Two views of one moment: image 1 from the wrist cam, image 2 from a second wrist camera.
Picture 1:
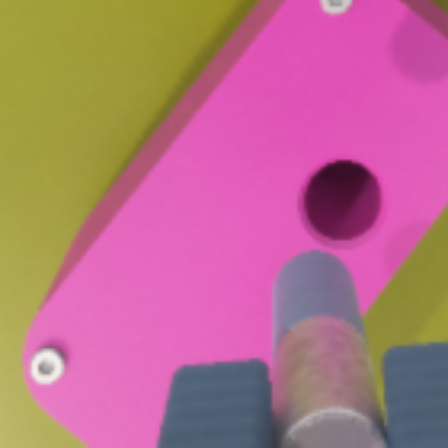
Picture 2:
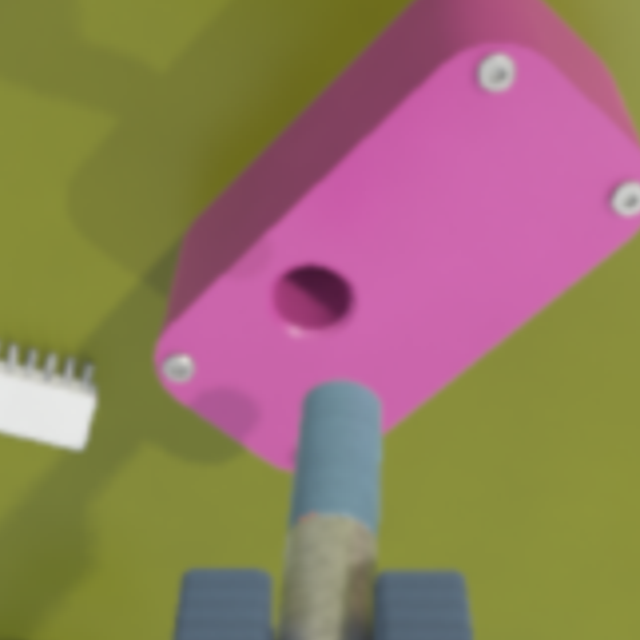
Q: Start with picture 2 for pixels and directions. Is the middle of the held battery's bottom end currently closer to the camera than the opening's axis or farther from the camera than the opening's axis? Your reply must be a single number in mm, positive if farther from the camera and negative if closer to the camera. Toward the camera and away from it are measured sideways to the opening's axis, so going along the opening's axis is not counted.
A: -1
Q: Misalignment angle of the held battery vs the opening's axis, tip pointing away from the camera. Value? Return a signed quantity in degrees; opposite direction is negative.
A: -6
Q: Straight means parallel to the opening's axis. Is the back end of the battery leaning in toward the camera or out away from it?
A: away
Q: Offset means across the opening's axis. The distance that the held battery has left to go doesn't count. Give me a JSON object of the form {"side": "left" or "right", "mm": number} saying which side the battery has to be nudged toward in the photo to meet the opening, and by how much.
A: {"side": "left", "mm": 5}
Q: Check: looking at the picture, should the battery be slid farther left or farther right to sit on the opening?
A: Farther left
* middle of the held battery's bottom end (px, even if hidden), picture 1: (313,294)
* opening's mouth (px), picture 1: (343,202)
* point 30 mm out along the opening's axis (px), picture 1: (352,299)
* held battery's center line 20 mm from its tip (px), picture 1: (320,361)
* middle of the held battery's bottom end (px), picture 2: (341,407)
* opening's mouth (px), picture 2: (311,301)
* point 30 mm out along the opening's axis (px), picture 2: (303,434)
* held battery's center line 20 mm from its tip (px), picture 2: (332,529)
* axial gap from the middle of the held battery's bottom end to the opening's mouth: 26 mm
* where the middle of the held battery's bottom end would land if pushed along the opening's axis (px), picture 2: (343,296)
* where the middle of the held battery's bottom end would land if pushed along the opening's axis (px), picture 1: (312,212)
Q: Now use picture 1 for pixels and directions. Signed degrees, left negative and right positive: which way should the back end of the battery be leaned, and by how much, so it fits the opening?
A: -2°
